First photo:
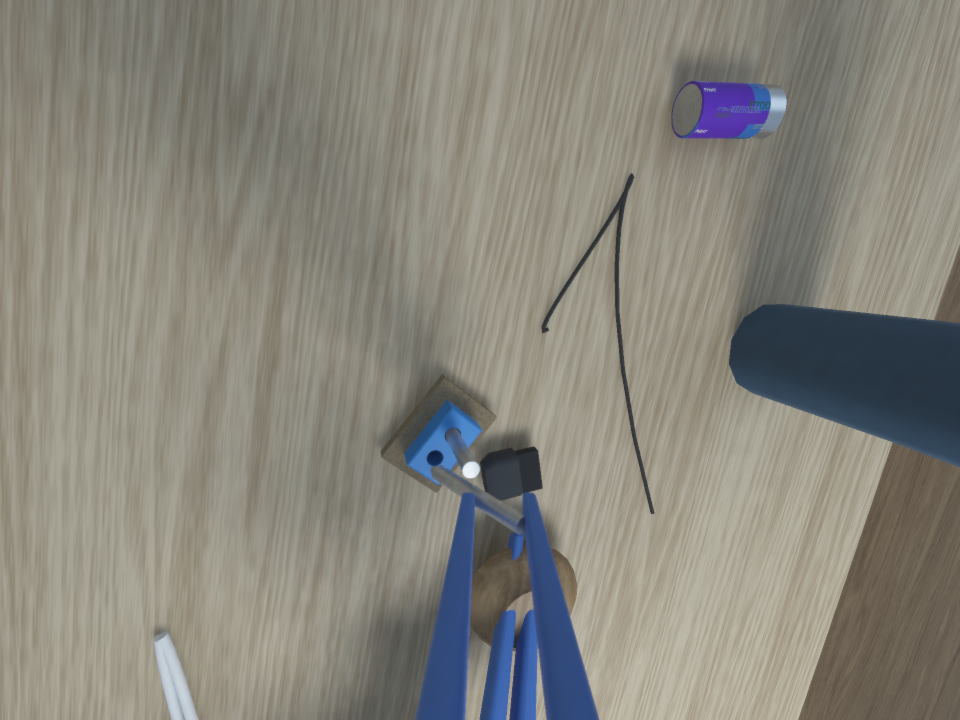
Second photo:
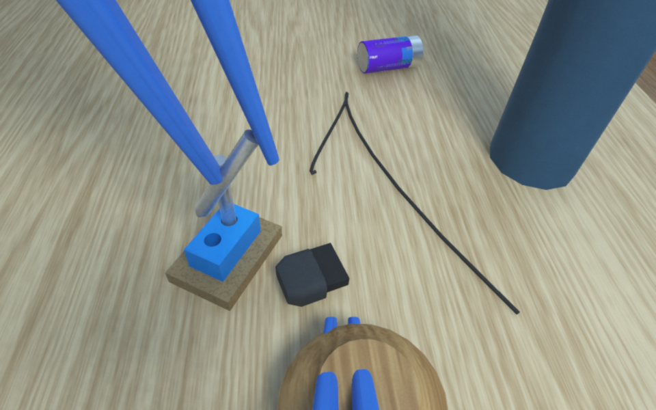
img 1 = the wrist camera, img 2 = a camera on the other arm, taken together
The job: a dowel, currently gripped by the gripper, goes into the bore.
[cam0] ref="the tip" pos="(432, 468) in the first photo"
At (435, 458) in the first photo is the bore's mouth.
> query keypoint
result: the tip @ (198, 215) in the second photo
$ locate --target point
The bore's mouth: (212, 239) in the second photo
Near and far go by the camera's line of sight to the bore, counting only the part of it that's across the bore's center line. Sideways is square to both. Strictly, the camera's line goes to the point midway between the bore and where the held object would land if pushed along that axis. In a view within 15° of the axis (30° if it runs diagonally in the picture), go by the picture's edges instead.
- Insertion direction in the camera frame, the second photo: [-0.06, 0.67, 0.74]
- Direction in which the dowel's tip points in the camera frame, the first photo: [-0.71, -0.25, 0.66]
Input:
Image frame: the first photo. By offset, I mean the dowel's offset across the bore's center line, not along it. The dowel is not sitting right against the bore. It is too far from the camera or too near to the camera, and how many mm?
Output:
Too near to the camera, by 3.3 mm.
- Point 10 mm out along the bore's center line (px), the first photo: (438, 466)
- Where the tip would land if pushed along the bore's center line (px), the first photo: (427, 454)
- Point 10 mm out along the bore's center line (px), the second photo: (209, 227)
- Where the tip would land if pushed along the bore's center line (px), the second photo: (204, 237)
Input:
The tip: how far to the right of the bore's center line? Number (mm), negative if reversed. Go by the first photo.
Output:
-2.9
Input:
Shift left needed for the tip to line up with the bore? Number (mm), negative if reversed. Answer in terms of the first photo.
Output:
-2.9
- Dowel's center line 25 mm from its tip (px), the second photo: (220, 182)
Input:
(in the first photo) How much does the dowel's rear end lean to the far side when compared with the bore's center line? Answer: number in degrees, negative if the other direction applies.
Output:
16.1
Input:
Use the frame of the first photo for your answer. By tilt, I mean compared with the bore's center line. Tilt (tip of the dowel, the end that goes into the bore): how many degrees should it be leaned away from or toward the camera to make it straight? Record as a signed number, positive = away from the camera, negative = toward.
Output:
16.1°
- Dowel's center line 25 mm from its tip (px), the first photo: (469, 492)
